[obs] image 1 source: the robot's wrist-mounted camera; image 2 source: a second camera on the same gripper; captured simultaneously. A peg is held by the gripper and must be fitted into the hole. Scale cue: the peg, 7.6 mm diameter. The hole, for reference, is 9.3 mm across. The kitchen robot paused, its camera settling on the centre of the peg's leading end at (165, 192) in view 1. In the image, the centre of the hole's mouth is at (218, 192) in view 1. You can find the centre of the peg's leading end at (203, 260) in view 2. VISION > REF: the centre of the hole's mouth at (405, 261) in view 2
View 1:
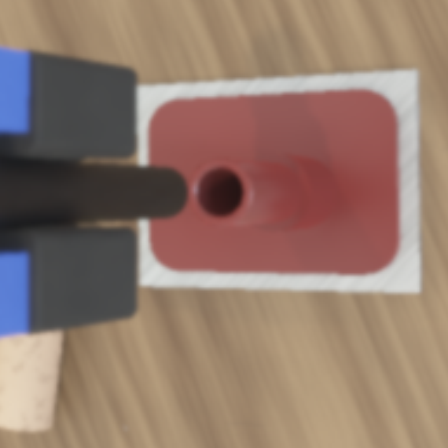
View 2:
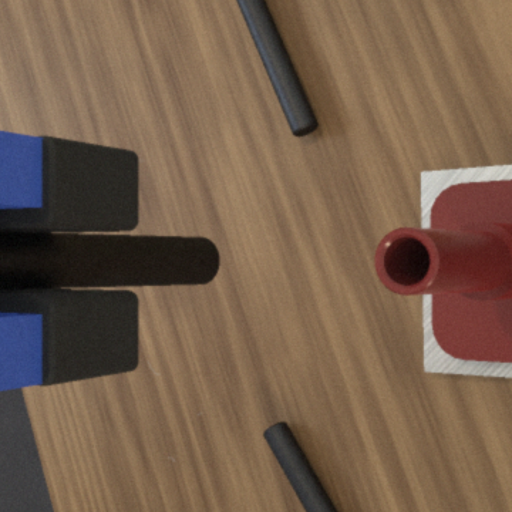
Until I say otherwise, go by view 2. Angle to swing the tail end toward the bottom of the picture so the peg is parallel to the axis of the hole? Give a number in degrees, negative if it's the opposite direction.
0
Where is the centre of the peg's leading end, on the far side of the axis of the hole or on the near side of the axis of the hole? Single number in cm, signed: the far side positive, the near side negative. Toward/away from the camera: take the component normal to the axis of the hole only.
0.93
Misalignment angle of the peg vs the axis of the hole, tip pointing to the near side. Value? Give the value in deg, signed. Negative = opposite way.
2
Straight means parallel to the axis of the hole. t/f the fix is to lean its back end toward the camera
true
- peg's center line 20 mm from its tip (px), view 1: (111, 192)
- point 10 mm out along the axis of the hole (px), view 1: (200, 192)
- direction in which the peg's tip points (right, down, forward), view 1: [0.41, 0.01, 0.91]
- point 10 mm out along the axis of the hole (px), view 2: (379, 261)
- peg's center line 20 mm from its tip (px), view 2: (115, 260)
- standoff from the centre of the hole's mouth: 5.06 cm
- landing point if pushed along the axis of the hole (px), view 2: (360, 260)
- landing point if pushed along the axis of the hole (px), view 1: (267, 192)
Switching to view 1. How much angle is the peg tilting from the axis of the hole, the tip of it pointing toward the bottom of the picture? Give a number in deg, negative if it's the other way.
0
